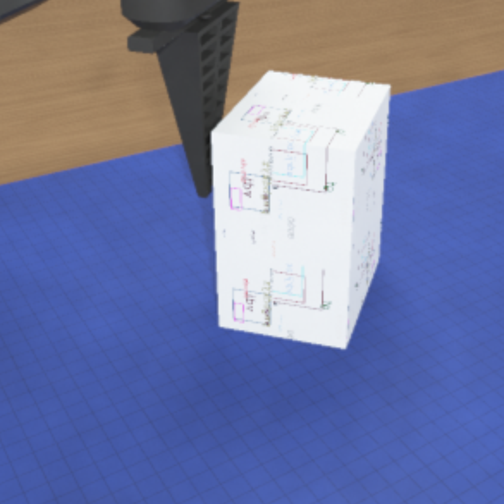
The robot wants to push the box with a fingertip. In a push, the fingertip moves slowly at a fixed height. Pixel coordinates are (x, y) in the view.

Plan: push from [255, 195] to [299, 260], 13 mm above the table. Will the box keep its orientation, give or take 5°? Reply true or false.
true
